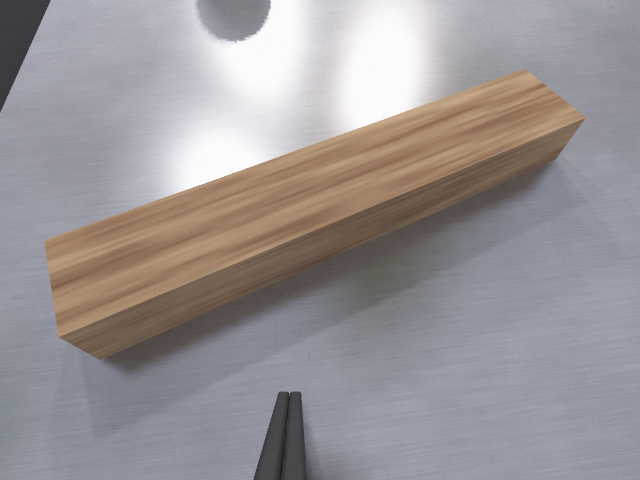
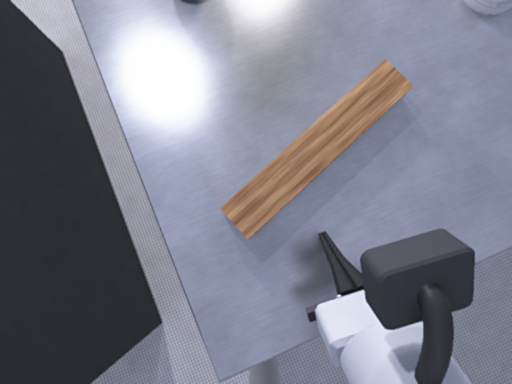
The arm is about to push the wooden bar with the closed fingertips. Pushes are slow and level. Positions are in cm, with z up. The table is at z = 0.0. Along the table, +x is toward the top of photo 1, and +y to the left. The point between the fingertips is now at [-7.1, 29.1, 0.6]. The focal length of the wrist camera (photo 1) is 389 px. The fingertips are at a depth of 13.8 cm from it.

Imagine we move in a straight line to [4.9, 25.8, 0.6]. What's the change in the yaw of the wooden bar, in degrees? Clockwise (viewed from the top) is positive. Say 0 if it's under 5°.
0
